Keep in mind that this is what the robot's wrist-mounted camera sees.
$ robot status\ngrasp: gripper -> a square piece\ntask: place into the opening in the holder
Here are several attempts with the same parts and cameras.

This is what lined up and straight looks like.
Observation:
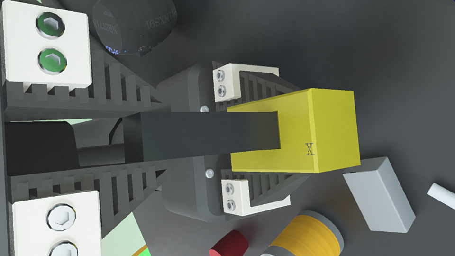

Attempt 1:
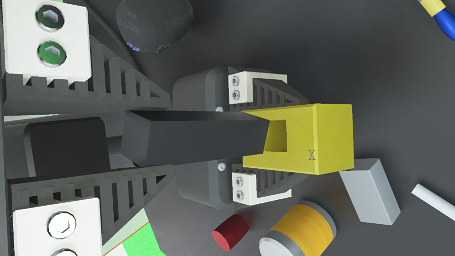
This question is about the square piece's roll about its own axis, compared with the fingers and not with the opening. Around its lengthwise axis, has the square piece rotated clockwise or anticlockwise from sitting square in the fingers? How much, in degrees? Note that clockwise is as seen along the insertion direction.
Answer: 21° clockwise
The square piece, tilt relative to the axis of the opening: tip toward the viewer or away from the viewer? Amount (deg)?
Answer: 9° away
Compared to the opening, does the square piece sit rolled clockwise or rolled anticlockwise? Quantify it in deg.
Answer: 17° clockwise

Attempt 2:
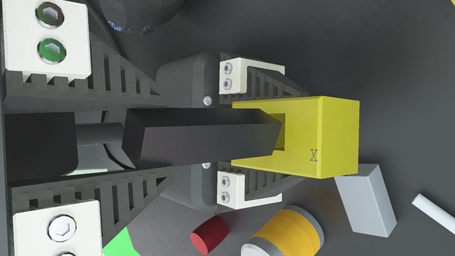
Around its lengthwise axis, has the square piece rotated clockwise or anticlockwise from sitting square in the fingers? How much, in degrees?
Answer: 31° clockwise
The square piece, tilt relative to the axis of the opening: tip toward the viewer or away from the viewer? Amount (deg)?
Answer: 3° toward
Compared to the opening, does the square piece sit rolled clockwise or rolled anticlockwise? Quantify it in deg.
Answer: 25° clockwise

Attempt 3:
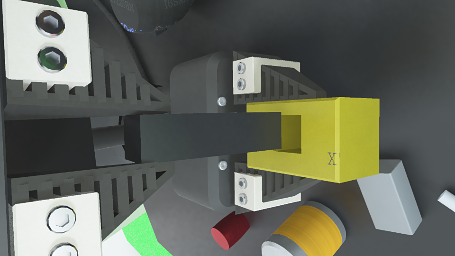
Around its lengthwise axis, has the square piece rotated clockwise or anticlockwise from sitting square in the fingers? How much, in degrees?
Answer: 7° clockwise
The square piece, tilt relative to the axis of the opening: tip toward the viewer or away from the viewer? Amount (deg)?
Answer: 2° toward
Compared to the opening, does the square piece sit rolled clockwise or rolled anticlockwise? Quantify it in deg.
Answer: 1° clockwise
